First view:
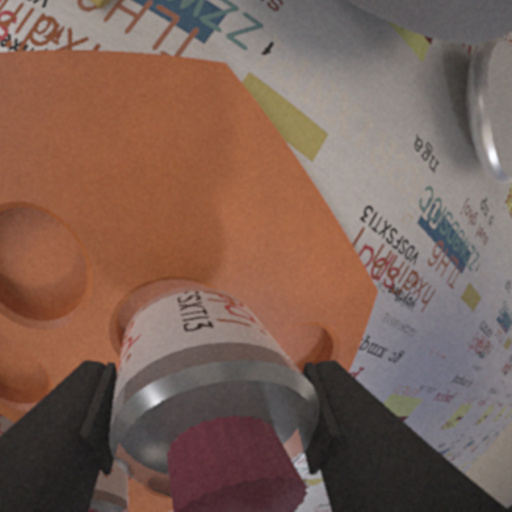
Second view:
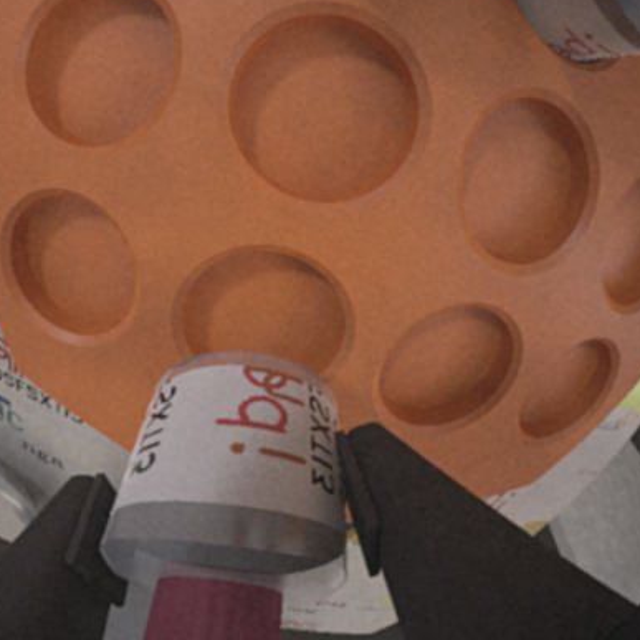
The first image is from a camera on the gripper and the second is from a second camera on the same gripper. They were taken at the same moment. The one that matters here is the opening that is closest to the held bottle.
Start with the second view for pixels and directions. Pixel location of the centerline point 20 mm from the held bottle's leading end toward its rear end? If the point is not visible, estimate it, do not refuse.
(233, 501)
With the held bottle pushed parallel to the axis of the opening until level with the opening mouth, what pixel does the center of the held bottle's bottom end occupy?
(253, 362)
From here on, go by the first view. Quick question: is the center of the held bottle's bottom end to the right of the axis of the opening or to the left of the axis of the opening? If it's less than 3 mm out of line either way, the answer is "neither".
right
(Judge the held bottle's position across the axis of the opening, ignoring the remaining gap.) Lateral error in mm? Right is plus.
4 mm
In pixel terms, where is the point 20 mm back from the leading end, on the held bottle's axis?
(206, 395)
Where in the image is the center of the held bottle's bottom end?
(192, 347)
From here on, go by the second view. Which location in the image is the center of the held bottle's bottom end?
(244, 409)
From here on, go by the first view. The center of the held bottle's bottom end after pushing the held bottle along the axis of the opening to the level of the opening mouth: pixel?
(185, 314)
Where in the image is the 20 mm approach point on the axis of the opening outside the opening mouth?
(182, 379)
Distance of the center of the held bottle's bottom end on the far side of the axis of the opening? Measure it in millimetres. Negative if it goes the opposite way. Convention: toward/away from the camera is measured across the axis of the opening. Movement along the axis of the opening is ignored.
-7
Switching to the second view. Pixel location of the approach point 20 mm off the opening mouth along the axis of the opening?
(251, 394)
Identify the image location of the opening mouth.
(261, 333)
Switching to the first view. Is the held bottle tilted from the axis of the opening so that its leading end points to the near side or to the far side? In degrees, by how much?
8° to the far side
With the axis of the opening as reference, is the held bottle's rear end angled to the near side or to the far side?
near side
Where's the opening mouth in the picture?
(175, 334)
